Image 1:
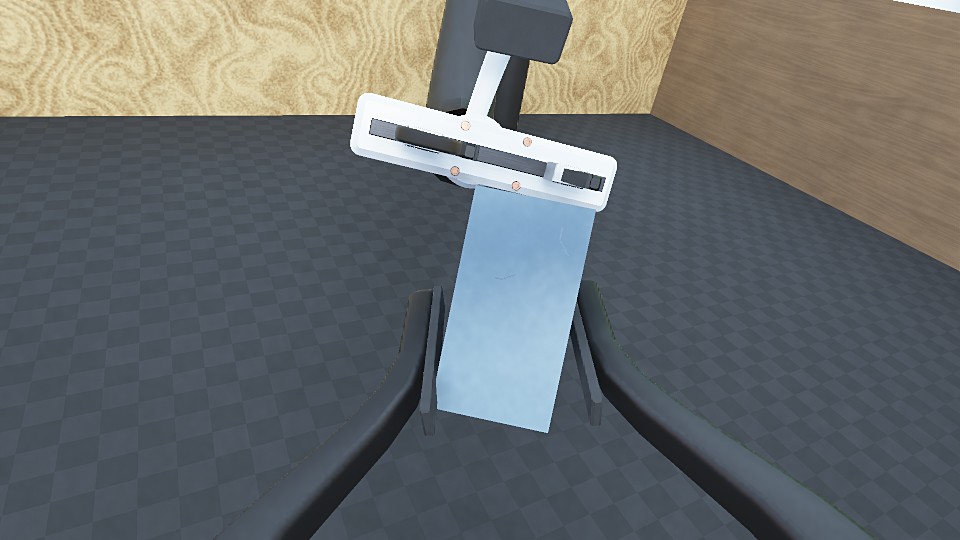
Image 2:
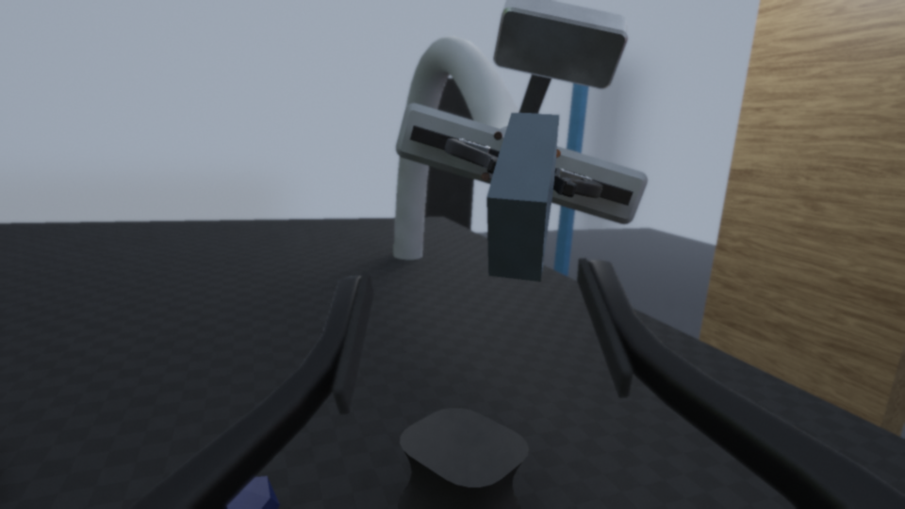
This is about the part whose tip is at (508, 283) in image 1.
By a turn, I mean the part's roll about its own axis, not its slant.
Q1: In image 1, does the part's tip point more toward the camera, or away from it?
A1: away

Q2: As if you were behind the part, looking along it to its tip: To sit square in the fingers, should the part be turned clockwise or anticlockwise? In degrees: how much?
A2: anticlockwise, 16°

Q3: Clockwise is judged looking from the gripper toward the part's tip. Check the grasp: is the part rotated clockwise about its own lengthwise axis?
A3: yes

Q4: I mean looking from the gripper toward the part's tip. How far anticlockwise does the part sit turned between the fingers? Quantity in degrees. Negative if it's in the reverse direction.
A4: -16
